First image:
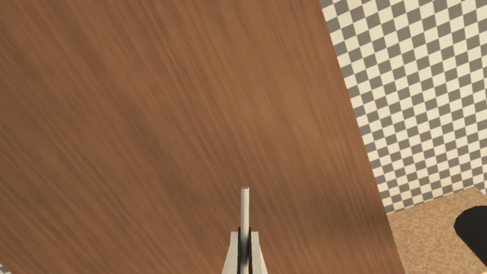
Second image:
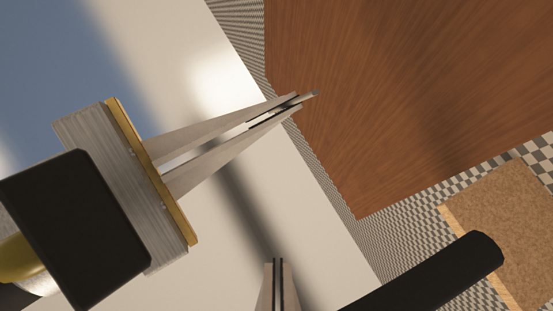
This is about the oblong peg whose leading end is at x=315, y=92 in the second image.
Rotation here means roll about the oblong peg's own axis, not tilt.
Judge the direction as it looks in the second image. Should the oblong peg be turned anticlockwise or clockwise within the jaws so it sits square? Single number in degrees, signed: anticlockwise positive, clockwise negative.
+7.3
